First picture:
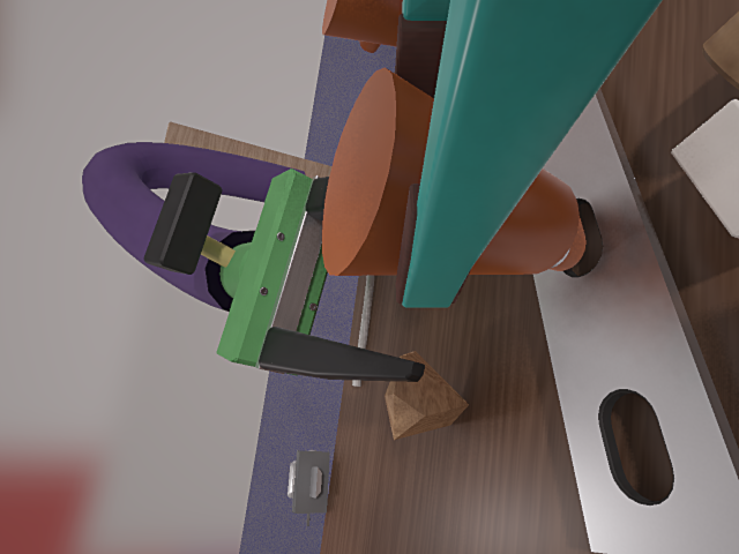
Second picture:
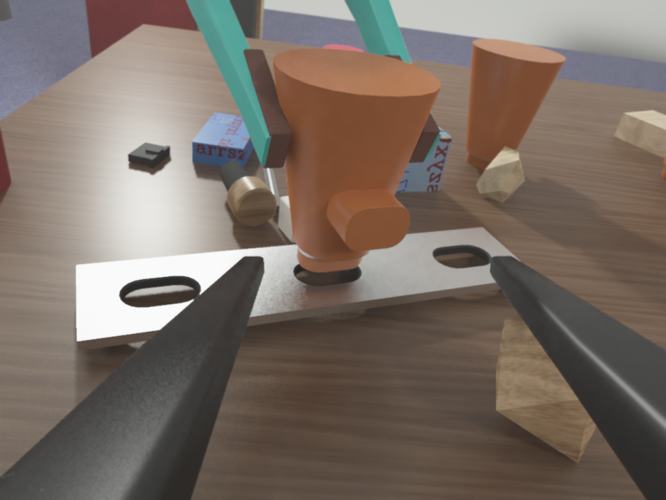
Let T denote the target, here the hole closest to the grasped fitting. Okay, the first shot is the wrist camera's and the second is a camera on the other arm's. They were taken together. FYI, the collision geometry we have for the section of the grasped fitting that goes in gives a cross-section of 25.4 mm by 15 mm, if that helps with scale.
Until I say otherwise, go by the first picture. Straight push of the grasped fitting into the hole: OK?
Yes. It's lined up and straight, so push it straight in.
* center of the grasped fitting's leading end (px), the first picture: (562, 233)
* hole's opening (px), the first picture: (575, 237)
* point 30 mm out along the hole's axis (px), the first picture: (498, 216)
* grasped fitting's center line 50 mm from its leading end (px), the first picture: (422, 195)
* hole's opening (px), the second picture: (327, 271)
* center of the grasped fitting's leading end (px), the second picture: (329, 260)
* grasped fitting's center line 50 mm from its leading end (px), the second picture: (347, 133)
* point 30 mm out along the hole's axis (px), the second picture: (337, 202)
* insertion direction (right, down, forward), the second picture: [-0.13, 0.84, 0.53]
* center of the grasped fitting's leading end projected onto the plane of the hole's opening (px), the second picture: (327, 271)
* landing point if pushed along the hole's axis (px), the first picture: (575, 237)
